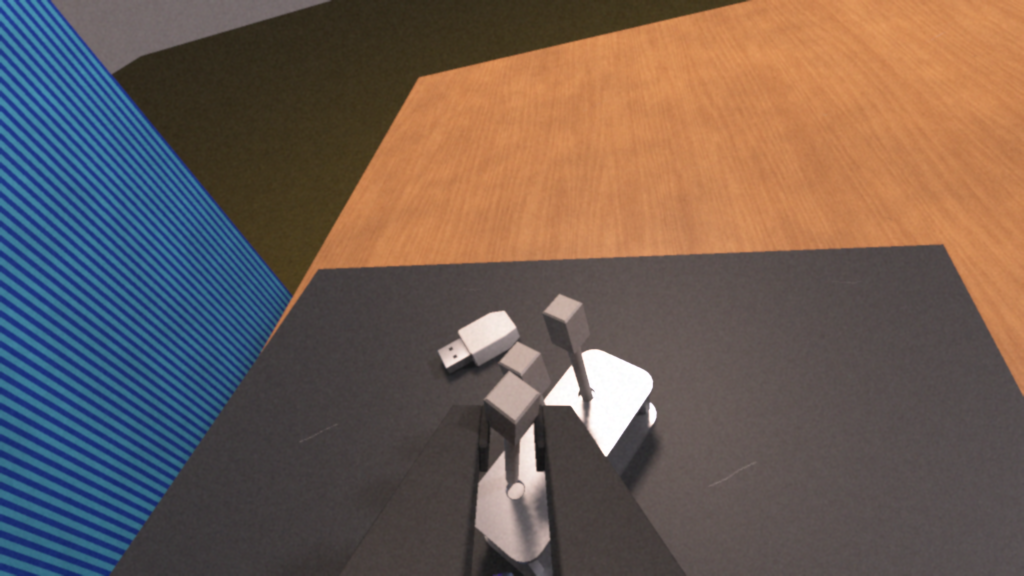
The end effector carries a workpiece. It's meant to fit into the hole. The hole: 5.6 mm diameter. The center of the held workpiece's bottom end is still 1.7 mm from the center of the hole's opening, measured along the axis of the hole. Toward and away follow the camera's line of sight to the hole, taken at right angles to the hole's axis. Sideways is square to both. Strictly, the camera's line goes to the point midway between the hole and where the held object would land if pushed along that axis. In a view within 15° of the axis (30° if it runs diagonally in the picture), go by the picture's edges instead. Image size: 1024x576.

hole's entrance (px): [515, 489]
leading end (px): [512, 477]
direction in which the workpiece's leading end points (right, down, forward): [0.00, 0.57, 0.82]
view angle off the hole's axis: 27 degrees
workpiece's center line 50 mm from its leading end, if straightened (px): [458, 388]
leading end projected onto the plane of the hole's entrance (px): [513, 480]
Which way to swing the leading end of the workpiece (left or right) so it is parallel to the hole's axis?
right
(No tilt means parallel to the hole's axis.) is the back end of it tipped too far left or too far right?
right
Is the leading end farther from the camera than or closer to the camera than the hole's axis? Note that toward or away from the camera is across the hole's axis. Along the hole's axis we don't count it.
farther
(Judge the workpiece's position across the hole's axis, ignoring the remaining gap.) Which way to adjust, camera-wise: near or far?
Near.
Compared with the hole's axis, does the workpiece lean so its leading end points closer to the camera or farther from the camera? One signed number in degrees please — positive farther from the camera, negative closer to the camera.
17
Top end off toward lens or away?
toward
